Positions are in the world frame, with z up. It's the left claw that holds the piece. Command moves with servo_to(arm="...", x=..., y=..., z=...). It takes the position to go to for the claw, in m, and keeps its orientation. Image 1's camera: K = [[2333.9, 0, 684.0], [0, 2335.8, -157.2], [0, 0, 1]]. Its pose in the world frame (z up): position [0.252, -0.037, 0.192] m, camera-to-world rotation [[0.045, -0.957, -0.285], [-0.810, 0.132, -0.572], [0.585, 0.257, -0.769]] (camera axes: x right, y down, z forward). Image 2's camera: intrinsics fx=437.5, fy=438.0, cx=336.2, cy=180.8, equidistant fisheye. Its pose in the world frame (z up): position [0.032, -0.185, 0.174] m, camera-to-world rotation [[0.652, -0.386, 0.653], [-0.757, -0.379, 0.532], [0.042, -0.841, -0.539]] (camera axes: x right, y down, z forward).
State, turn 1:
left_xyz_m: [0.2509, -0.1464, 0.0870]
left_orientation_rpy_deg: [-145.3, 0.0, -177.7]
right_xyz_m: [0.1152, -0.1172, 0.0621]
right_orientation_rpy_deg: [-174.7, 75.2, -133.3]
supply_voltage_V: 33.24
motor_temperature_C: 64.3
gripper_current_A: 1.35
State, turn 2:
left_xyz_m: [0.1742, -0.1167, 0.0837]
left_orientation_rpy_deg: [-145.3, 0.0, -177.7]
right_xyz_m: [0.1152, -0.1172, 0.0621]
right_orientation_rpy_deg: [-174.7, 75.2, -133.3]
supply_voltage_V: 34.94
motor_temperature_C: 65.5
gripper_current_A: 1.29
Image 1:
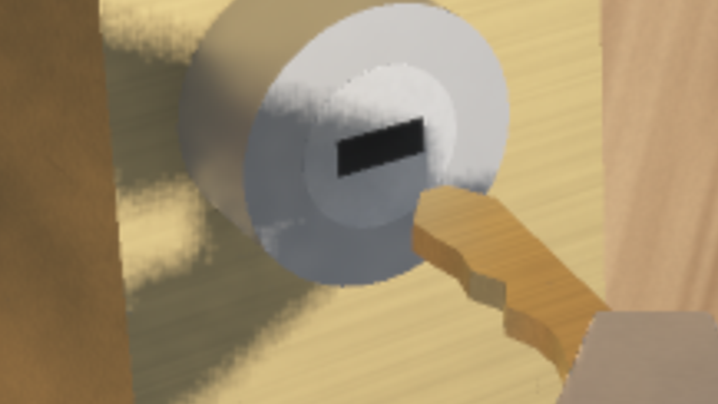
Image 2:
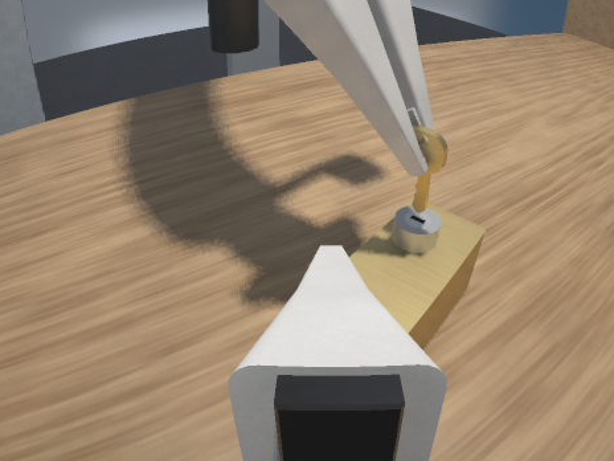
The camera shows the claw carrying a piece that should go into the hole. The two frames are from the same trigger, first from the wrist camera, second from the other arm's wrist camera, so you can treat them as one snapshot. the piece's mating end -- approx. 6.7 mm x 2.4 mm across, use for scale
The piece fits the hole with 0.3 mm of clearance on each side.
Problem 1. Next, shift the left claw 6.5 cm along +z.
servo_to(arm="left", x=0.1742, y=-0.1167, z=0.1487)

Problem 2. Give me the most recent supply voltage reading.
34.94 V
